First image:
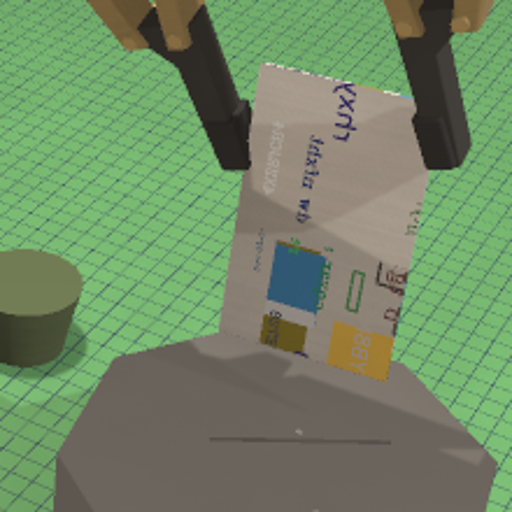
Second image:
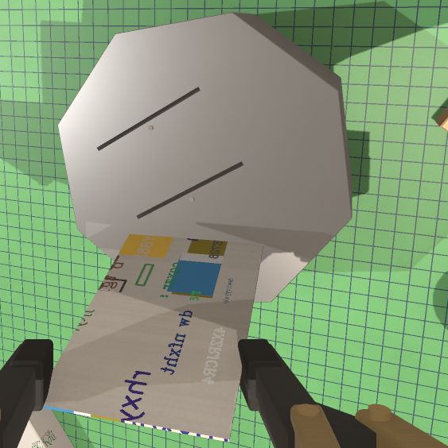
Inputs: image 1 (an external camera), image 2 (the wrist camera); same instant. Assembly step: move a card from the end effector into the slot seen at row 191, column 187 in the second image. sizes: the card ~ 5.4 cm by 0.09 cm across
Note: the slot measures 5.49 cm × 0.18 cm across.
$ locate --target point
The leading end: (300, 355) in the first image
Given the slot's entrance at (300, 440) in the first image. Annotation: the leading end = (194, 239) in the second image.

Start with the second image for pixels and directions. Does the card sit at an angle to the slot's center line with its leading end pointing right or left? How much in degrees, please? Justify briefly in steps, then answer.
Leading end at (194, 239)
50 mm back along its center line: (161, 326)
If it were straight, that would be at (152, 296)
The difference has a component of 8.4 px right
At about 3.05 px/mm, that's 8.4 / 3.05 = 2.8 mm
Its back end leans asin(2.8 / 50) = 3° that way, so its leading end points left
So: Left, 3 degrees
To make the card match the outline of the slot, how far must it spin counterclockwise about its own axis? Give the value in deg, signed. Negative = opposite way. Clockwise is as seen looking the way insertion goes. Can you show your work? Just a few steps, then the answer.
Across its leading end, its midline runs from (132, 234) to (259, 244)
Matched to the slot, that would run from (144, 261) to (249, 214)
So it's rolled about 30° clockwise
So: 30
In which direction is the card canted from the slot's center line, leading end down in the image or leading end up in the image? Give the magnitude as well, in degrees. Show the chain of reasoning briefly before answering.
Leading end at (194, 239)
50 mm back along its center line: (161, 326)
If it were straight, that would be at (152, 296)
The difference has a component of 30.4 px down in the image
At about 2.89 px/mm, that's 30.4 / 2.89 = 10.5 mm
Its back end leans asin(10.5 / 50) = 12° that way, so its leading end points up in the image
So: Up, 12 degrees
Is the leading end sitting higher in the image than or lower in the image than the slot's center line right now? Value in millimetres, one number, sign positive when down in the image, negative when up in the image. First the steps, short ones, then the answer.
Leading end at (194, 239), slot at (187, 191)
Gap along the axis ≈ 20.3 mm
Pushed straight in, it lands at (206, 222)
Its miss has a component of 28.7 px down in the image
Scale that way ≈ 2.21 px/mm
Offset = 28.7 / 2.21 = 13.0 mm
So: 13.0
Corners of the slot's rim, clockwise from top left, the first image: (211, 437), (388, 440), (389, 444), (211, 440)
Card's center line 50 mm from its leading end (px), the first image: (328, 201)
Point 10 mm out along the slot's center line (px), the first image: (304, 415)
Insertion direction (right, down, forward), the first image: [-0.04, 0.81, 0.58]
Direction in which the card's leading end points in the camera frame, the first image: [-0.10, 0.91, 0.40]
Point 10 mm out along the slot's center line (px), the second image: (180, 198)
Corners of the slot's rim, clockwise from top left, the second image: (137, 215), (240, 161), (242, 165), (139, 218)
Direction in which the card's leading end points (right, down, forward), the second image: [0.28, -0.40, 0.87]
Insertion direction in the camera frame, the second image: [0.34, -0.20, 0.92]
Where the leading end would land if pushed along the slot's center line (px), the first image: (292, 407)
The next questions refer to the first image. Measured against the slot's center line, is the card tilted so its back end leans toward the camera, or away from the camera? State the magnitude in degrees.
Away, 13 degrees
